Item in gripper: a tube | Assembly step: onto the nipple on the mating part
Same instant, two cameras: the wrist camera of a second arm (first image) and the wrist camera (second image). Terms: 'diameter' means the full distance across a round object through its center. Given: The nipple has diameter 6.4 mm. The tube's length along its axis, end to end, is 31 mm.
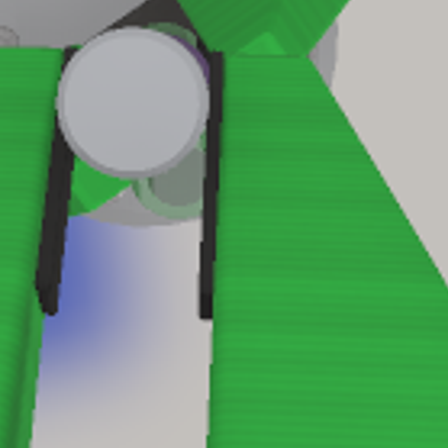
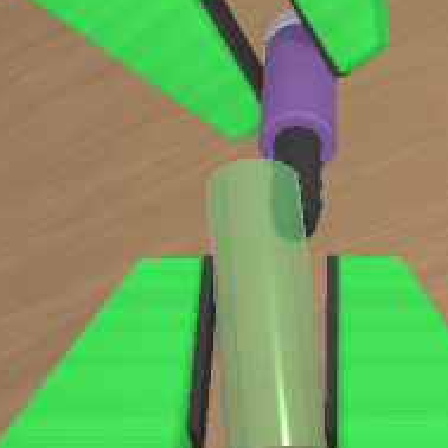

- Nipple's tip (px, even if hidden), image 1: (167, 84)
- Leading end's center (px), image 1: (180, 176)
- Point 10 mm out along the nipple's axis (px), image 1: (172, 81)
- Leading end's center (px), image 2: (252, 180)
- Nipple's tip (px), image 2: (295, 225)
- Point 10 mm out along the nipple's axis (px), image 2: (292, 286)
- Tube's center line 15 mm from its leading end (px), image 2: (264, 306)
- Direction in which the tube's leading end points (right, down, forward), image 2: [-0.12, -0.90, 0.42]
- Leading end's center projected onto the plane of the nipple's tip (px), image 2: (253, 170)
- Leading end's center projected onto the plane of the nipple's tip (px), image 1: (179, 178)
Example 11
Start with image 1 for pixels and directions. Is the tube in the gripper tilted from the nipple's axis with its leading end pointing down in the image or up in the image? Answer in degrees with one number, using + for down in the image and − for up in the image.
+21
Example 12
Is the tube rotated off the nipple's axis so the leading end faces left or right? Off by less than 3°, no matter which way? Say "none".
Right
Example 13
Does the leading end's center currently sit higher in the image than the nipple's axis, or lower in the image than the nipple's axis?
Lower
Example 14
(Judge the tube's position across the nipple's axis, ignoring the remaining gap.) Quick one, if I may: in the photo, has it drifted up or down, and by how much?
Down, 9.4 mm
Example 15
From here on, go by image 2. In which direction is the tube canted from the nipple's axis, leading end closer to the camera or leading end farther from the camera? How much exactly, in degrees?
21° closer
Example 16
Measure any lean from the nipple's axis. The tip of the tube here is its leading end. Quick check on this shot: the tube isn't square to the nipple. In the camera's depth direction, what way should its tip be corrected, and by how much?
Away from the camera, 21°
